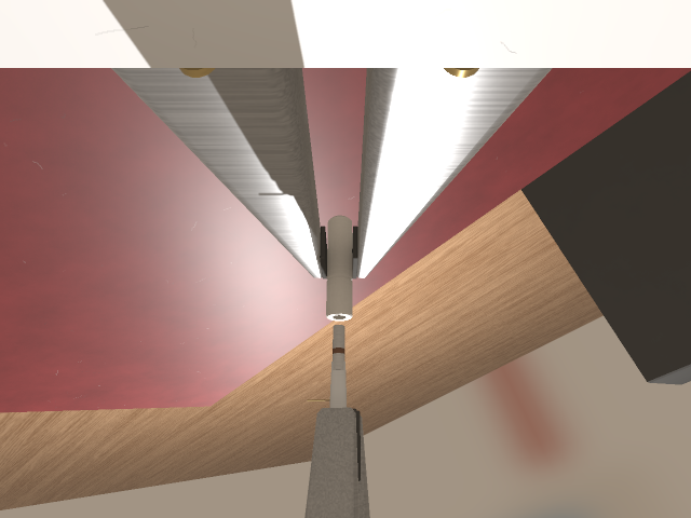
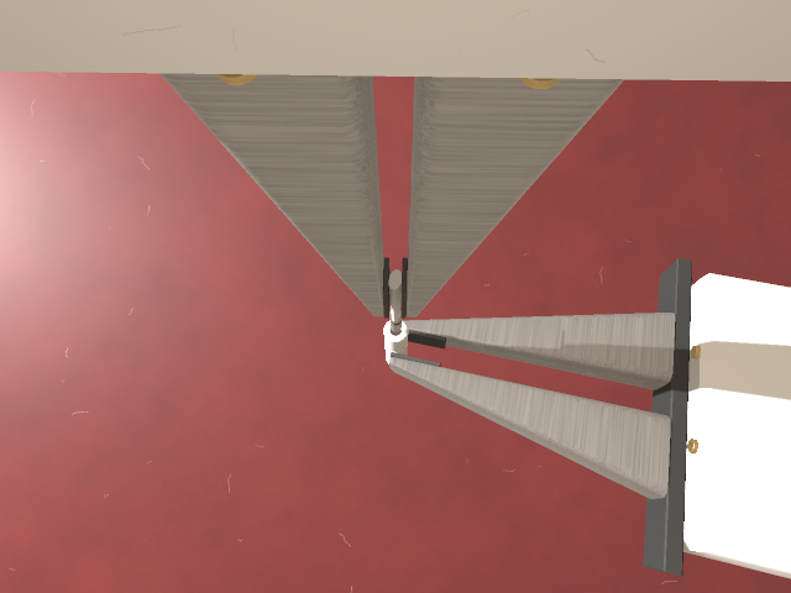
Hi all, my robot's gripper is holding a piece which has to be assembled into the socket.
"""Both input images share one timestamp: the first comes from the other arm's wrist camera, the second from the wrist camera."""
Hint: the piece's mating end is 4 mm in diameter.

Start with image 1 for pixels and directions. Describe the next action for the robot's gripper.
It's lined up and straight, so push it straight in.
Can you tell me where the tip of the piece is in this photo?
[338, 326]
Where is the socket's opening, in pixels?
[339, 317]
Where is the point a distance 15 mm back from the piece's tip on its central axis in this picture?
[338, 370]
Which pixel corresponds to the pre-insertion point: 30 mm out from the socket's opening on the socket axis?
[338, 409]
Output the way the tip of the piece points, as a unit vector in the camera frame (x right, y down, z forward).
[0.00, -0.91, 0.42]
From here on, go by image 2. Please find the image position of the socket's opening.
[396, 330]
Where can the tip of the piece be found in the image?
[396, 327]
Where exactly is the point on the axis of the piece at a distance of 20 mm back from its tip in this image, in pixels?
[395, 307]
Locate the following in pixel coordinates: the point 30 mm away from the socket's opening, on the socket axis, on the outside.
[395, 300]
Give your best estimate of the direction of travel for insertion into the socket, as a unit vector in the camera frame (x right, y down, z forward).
[0.01, 0.38, 0.93]
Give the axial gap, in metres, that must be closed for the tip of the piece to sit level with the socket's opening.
0.0031 m
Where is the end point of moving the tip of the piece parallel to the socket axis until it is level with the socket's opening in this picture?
[396, 329]
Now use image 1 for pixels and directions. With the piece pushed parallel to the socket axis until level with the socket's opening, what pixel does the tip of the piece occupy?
[338, 317]
